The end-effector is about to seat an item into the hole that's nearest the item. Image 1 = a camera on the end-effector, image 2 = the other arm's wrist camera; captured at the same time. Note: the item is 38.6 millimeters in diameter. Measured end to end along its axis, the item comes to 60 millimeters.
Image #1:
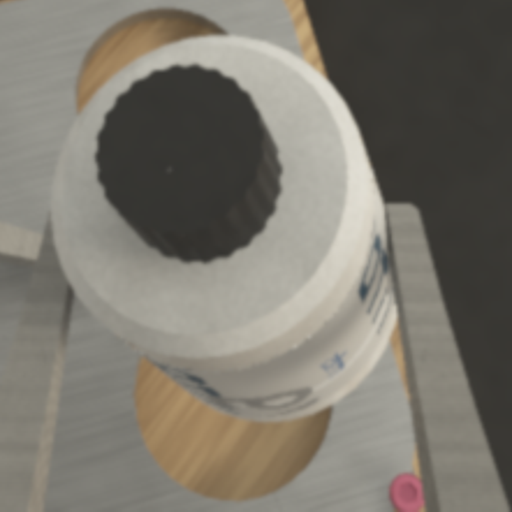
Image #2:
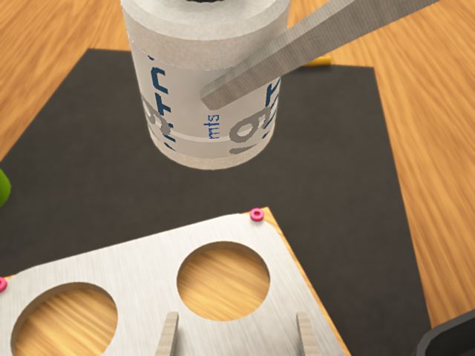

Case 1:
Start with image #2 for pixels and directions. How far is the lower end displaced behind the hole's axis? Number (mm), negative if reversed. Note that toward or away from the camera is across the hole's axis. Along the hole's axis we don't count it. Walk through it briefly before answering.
Lower end at (212, 123), hole at (223, 277)
Gap along the axis ≈ 76.8 mm
Pushed straight in, it lands at (217, 267)
Its miss has a component of 11.1 px away from the viewer
Scale that way ≈ 1.98 px/mm
Offset = 11.1 / 1.98 = 5.6 mm
=> 5.6
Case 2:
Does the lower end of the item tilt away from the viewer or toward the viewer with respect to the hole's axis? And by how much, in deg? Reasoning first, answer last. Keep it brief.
Lower end at (212, 123)
30 mm back along its center line: (208, 43)
If it were straight, that would be at (208, 31)
The difference has a component of 10.4 px toward the viewer
At about 1.76 px/mm, that's 10.4 / 1.76 = 5.9 mm
Its upper end leans asin(5.9 / 30) = 11° that way, so its lower end points away from the viewer
=> 11 deg away
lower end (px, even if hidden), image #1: (272, 282)
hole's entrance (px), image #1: (233, 387)
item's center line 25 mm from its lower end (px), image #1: (239, 234)
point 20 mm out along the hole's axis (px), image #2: (222, 249)
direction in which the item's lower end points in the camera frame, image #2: [-0.02, 0.57, 0.82]
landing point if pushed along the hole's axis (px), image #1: (262, 375)
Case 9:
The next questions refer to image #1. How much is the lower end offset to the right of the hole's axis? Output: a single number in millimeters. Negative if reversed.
5.7
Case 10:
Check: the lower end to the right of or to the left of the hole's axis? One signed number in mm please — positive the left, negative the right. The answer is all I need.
-5.7
